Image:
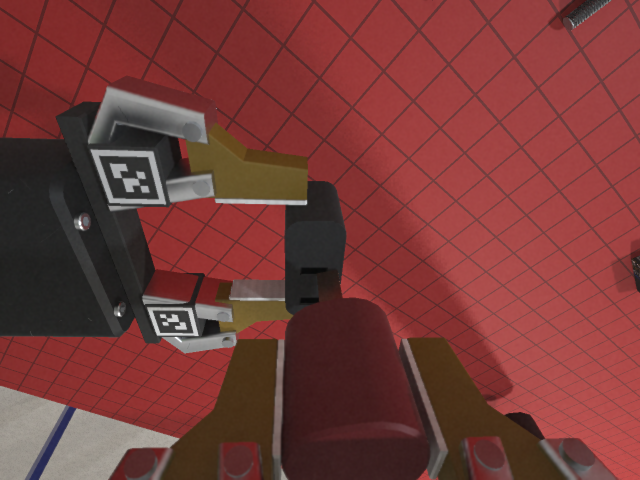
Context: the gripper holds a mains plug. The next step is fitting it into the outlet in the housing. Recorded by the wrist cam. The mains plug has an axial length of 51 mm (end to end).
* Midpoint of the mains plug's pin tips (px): (331, 288)
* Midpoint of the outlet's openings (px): (313, 286)
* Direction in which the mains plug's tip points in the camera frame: [-0.04, -0.51, 0.86]
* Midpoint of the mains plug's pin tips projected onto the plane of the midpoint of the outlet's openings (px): (330, 286)

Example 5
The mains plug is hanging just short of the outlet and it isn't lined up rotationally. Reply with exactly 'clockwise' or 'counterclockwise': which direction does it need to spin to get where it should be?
clockwise

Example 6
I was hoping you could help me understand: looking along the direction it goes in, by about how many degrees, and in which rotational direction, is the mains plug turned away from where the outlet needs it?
14.0° counterclockwise

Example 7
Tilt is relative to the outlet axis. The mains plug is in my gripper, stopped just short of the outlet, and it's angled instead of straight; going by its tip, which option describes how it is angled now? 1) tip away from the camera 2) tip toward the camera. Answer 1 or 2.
1

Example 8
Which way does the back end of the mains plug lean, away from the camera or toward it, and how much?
Toward the camera, 5.7 degrees.

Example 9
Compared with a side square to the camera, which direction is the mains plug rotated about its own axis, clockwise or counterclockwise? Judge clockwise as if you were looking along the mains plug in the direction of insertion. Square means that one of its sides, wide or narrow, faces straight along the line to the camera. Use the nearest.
Counterclockwise

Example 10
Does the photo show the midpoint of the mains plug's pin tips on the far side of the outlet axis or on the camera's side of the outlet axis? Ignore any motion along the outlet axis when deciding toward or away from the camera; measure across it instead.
Far side

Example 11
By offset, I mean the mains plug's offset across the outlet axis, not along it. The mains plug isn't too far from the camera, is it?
Yes, it is.

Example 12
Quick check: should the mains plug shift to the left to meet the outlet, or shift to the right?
It should shift to the left.

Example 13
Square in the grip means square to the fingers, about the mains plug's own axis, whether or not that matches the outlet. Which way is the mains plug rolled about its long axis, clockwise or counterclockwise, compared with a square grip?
Counterclockwise
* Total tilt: 5.7°
